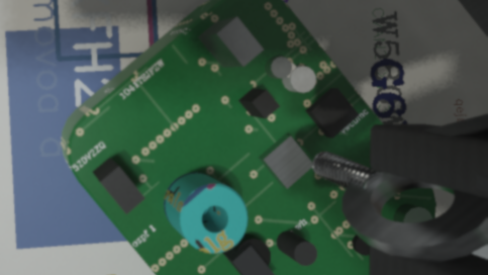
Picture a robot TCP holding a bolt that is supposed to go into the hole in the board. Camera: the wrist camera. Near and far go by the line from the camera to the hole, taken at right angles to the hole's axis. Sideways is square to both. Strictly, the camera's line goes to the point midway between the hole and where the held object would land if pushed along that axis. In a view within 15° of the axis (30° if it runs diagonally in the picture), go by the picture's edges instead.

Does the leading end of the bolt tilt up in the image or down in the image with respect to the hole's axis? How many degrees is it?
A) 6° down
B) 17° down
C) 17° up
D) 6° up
D

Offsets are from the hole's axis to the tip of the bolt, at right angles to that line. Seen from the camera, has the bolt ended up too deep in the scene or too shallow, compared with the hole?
Too deep

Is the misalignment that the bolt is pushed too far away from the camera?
Yes

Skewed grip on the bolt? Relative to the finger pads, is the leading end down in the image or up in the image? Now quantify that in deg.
6° up

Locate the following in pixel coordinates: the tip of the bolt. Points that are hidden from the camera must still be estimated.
(323, 163)

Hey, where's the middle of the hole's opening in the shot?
(215, 219)

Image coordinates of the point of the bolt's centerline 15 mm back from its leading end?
(400, 197)

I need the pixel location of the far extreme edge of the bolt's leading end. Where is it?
(334, 168)

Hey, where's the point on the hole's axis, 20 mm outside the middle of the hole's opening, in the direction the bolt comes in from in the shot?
(283, 270)

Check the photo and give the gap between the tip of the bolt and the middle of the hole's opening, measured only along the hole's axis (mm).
4.5

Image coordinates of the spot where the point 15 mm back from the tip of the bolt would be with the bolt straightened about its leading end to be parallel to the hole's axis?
(401, 187)

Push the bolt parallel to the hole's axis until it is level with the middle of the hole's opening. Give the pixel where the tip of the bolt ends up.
(306, 158)
